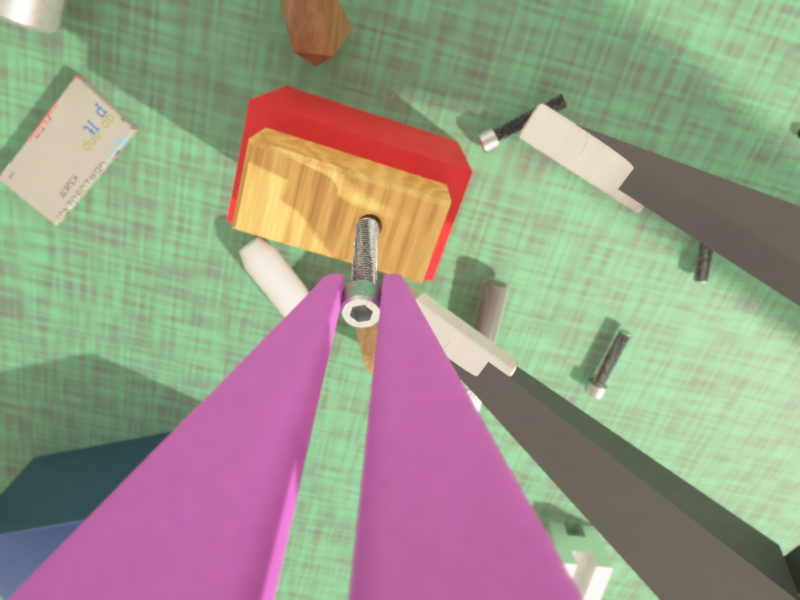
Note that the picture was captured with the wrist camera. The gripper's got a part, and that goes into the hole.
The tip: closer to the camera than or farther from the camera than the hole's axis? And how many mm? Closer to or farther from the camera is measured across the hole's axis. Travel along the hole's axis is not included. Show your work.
Tip at [367, 226], hole at [369, 227]
Gap along the axis ≈ 9.9 mm
Pushed straight in, it lands at [369, 215]
Its miss has a component of 10.9 px closer to the camera
Scale that way ≈ 3.4 px/mm
Offset = 10.9 / 3.4 = 3.2 mm
Answer: closer, 3.2 mm
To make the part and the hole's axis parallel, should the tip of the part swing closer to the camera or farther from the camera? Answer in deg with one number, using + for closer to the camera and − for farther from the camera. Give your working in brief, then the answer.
If it were straight, the part would be seen about 18° from end-on
It's seen about 33° from end-on
Its tail end leans 33 - 18 = 15° farther from the camera, so its tip points closer to the camera
Answer: -15
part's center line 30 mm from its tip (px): [362, 299]
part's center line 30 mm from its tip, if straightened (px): [358, 269]
